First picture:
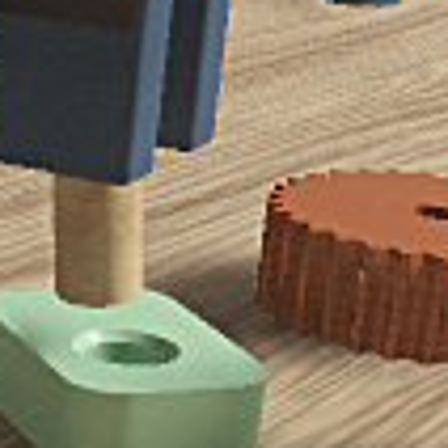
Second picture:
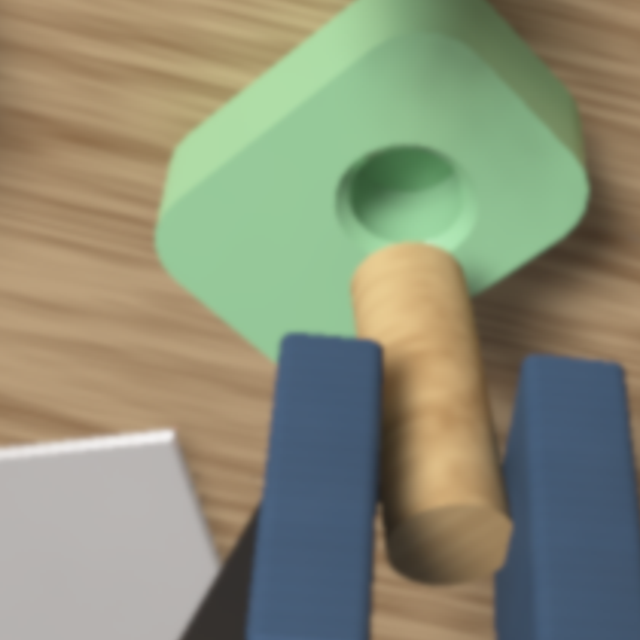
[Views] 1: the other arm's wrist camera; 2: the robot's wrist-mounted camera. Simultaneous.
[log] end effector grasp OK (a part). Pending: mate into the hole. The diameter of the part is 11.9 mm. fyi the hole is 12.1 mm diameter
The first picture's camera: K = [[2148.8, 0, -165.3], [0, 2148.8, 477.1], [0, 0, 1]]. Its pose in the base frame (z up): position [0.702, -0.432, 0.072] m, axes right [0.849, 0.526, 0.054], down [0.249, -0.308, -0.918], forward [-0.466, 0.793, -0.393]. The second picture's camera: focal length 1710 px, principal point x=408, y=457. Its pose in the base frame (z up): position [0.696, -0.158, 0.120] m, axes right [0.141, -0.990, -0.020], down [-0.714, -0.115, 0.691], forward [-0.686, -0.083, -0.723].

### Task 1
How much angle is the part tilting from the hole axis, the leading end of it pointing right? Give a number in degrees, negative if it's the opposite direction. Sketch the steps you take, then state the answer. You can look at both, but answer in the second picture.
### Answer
Leading end at x=408, y=285
30 mm back along its center line: x=445, y=510
If it were straight, that would be at x=401, y=492
The difference has a component of 44.5 px right
At about 11.06 px/mm, that's 44.5 / 11.06 = 4.0 mm
Its tail end leans asin(4.0 / 30) = 8° that way, so its leading end points left
=> -8

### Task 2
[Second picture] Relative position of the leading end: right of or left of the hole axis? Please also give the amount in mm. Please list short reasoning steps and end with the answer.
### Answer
Leading end at x=408, y=285, hole at x=406, y=205
Gap along the axis ≈ 7.5 mm
Pushed straight in, it lands at x=409, y=242
Its miss has a component of 4.3 px right
Scale that way ≈ 9.55 px/mm
Offset = 4.3 / 9.55 = 0.5 mm
=> right, 0.5 mm

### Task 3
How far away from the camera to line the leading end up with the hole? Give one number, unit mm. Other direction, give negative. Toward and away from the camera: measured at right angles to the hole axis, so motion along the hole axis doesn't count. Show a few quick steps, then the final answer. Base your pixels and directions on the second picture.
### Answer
The second picture: leading end at x=408, y=285, hole at x=406, y=205
The first picture: leading end at x=99, y=290, hole at x=126, y=347
Let g be the gap along the axis, d the offset away from the second picture's camera, and s the offset to the right in the second picture
s ≈ 0.5 mm
In the second picture it looks 8.2 mm out along the axis: 0.58 g + 0.82 d = 8.2
In the first picture it looks 7.4 mm out along the axis: 0.95 g + 0.09 d - 0.31 s = 7.4
Solving: g = 7.5 mm, d = 4.7 mm
=> -4.7

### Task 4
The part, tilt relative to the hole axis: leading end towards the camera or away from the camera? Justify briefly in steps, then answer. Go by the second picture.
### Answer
If it were straight, the part would be seen about 38° from end-on
It's seen about 43° from end-on
Its tail end leans 43 - 38 = 5° away from the camera, so its leading end points towards the camera
=> towards

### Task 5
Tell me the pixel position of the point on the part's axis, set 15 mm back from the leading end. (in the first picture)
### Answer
x=96, y=187

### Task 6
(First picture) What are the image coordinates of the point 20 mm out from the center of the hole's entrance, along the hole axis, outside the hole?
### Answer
x=142, y=207

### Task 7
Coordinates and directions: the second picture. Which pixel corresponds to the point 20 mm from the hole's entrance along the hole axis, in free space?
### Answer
x=402, y=327

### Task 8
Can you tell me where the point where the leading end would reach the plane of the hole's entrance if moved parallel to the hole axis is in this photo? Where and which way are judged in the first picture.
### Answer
x=93, y=341

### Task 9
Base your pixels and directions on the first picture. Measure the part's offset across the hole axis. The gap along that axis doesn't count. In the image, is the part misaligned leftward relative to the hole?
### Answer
Yes

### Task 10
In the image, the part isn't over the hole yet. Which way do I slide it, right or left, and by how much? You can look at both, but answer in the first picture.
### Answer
Right, 4.6 mm
